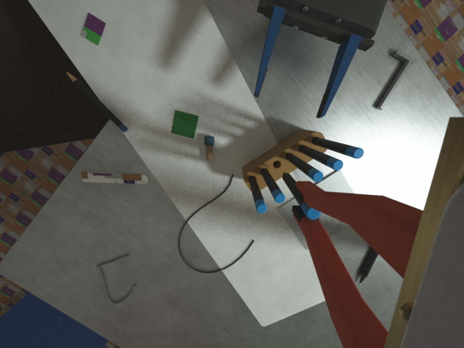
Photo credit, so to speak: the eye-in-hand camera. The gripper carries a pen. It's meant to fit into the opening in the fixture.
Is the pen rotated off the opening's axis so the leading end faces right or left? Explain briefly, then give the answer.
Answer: Leading end at (283, 172)
50 mm back along its center line: (290, 182)
If it were straight, that would be at (294, 184)
The difference has a component of 3.8 px left
At about 0.91 px/mm, that's 3.8 / 0.91 = 4.2 mm
Its back end leans asin(4.2 / 50) = 5° that way, so its leading end points right
Answer: Right
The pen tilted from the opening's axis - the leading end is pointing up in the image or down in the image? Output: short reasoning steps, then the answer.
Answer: Leading end at (283, 172)
50 mm back along its center line: (290, 182)
If it were straight, that would be at (294, 184)
The difference has a component of 2.2 px up in the image
At about 0.86 px/mm, that's 2.2 / 0.86 = 2.6 mm
Its back end leans asin(2.6 / 50) = 3° that way, so its leading end points down in the image
Answer: Down
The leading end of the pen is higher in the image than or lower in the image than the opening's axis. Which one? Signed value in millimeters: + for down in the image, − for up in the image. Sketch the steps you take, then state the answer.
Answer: Leading end at (283, 172), opening at (276, 164)
Gap along the axis ≈ 15.5 mm
Pushed straight in, it lands at (280, 169)
Its miss has a component of 5.2 px down in the image
Scale that way ≈ 0.69 px/mm
Offset = 5.2 / 0.69 = 7.5 mm
Answer: 7.5
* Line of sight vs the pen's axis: 16°
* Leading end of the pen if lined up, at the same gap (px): (279, 167)
